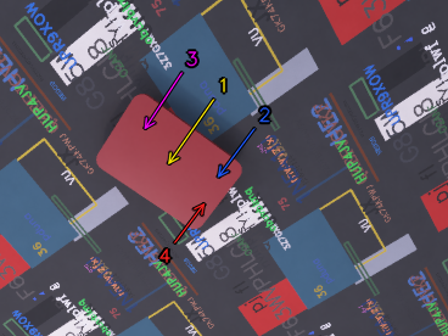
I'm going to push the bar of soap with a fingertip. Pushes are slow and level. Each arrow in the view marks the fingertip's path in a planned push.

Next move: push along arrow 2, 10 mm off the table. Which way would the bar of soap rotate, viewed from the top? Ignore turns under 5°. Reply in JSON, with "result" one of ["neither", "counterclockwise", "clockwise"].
{"result": "clockwise"}
